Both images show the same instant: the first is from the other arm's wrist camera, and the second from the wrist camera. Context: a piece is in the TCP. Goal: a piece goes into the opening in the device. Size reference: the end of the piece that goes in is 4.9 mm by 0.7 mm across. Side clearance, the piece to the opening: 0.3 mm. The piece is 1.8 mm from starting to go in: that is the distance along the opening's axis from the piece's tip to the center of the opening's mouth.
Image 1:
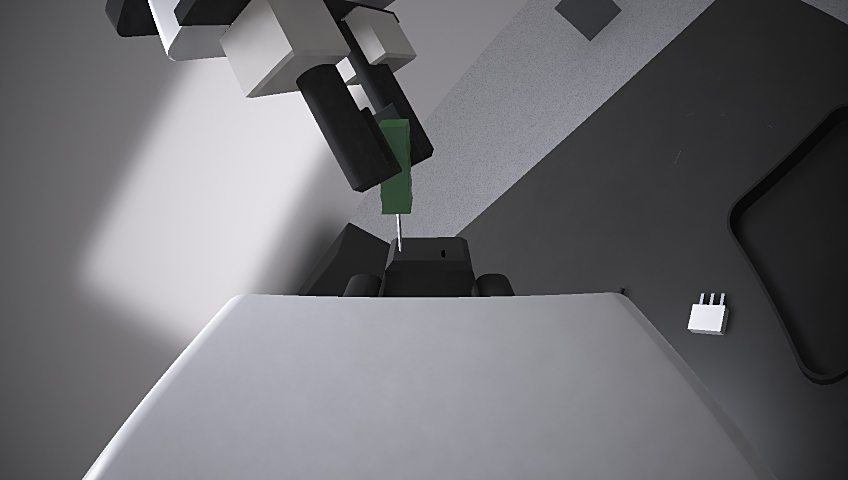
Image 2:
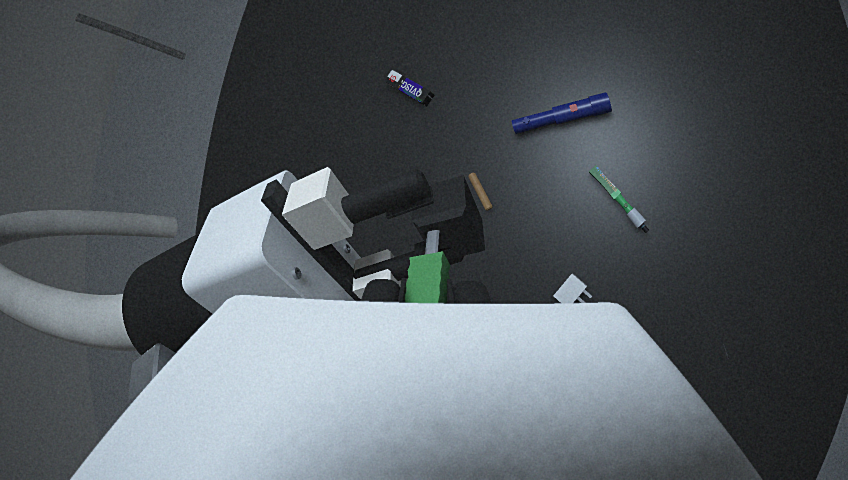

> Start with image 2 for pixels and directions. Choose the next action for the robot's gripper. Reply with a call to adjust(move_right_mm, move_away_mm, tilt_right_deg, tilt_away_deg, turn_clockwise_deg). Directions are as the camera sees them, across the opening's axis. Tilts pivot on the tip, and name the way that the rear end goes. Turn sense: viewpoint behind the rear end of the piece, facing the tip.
adjust(4.6, 12.8, 3, 0, -1)
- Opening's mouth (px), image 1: (443,253)
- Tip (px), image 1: (400,248)
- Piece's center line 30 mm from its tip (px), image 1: (394,156)
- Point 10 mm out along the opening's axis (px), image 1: (443,224)
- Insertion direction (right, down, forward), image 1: [0.01, 0.91, 0.42]
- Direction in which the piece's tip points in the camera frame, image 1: [0.03, 0.88, 0.47]
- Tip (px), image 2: (433,231)
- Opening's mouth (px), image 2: (444,249)
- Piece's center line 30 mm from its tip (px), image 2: (426,298)
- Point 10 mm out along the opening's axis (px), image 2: (444,269)
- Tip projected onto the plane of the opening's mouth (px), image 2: (433,227)
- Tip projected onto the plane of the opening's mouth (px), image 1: (400,253)
